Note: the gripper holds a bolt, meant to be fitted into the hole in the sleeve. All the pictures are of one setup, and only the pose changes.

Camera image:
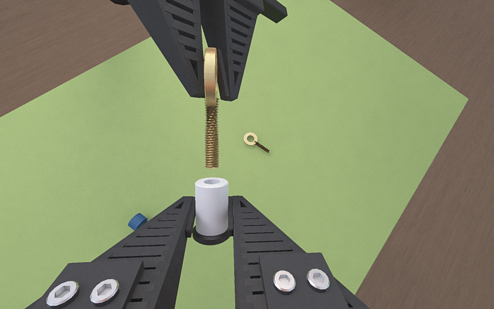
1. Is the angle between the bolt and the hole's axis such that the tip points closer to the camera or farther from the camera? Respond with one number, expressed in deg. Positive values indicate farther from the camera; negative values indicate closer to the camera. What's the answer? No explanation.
0
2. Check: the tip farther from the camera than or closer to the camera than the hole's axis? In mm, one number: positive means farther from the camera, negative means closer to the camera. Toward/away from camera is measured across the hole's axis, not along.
0.0

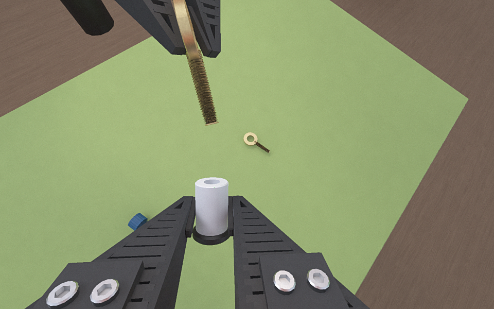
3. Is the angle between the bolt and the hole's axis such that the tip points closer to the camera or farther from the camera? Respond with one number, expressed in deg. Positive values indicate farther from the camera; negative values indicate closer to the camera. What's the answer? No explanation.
-3
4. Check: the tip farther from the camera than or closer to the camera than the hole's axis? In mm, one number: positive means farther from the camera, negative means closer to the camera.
-0.1

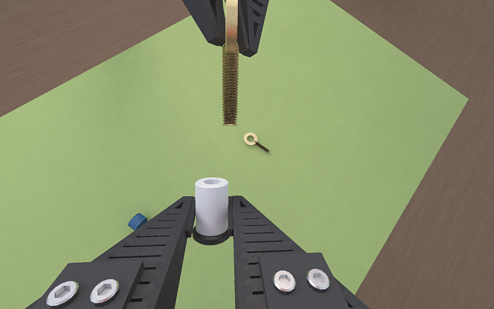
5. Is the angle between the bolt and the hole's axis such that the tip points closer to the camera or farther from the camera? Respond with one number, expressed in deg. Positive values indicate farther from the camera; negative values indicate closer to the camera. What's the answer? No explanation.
-3
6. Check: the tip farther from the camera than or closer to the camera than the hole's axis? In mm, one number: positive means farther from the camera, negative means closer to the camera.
-7.5

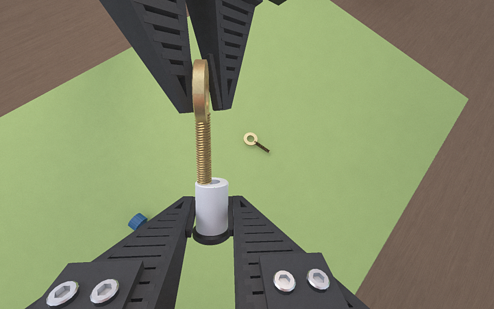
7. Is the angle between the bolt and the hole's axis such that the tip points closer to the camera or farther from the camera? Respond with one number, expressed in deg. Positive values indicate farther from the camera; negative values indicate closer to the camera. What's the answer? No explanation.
+9
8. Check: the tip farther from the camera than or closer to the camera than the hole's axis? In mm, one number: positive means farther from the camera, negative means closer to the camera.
-1.8

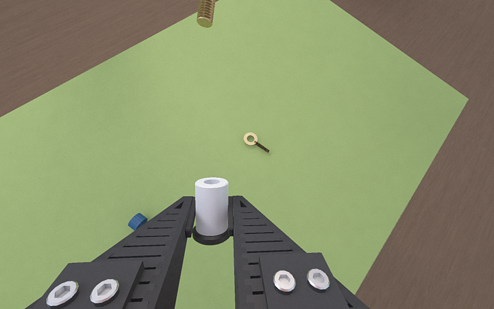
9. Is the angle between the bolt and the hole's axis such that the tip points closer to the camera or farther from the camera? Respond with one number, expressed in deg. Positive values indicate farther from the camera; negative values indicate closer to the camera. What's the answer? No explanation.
-8
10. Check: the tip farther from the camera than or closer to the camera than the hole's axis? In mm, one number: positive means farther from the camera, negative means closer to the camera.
+2.2

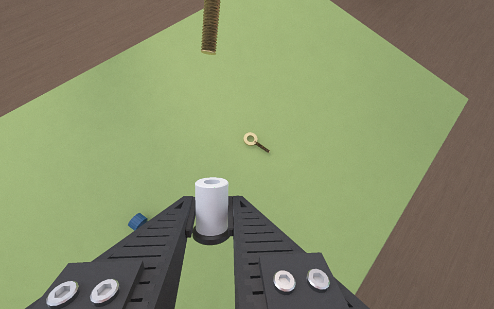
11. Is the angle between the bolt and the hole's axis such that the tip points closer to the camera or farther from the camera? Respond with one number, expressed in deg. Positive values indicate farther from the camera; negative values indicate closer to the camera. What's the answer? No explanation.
+6
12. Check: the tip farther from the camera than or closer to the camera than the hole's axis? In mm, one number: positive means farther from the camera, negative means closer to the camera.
+1.8

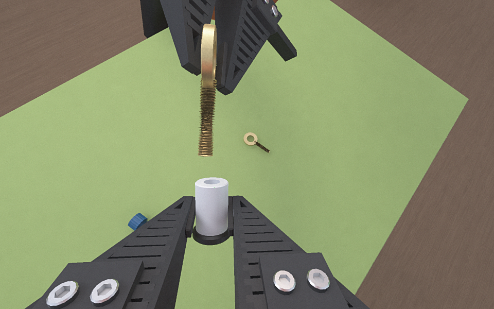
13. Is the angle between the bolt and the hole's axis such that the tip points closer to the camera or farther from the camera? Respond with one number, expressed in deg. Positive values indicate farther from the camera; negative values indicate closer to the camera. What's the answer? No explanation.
-2
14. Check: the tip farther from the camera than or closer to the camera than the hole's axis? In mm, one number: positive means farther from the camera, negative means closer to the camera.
-5.6
